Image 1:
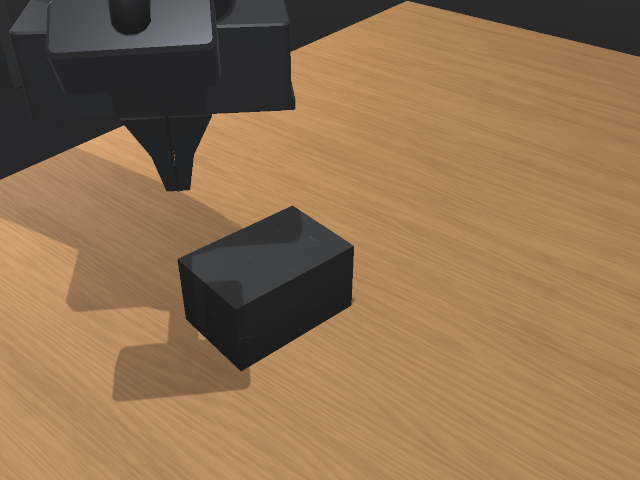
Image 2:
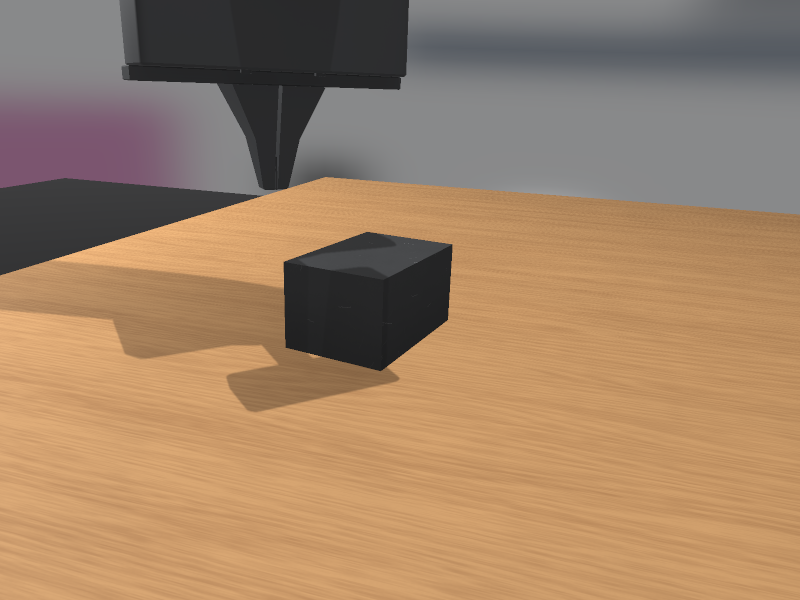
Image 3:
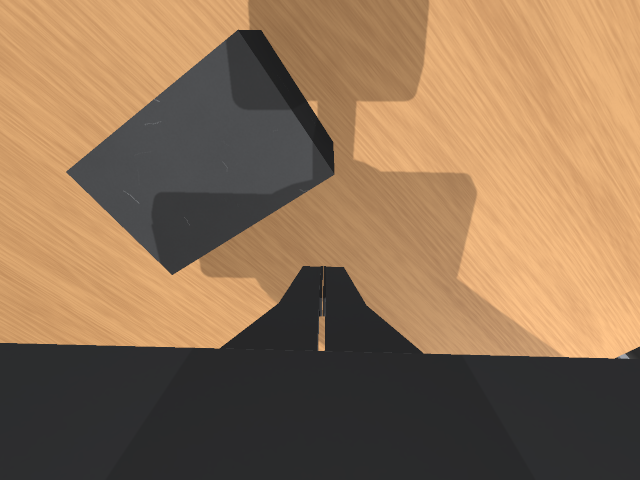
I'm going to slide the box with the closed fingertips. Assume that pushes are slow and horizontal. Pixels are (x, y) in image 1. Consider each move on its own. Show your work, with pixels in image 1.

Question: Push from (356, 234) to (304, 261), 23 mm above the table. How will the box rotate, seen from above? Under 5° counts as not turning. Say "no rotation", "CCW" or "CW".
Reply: Center of mass: (268, 283)
Looking along the push, its line passes 1 mm right of the center of mass.
That leaves almost no lever to turn it.
Answer: no rotation

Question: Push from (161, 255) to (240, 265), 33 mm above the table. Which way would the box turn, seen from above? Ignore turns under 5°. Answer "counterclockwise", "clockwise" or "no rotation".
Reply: Center of mass: (268, 283)
Looking along the push, its line passes 1 mm right of the center of mass.
The fingertip meets that side 38° from head-on, so it slides along it, and the force ends up right of the center of mass.
That turns it counterclockwise.
Answer: counterclockwise
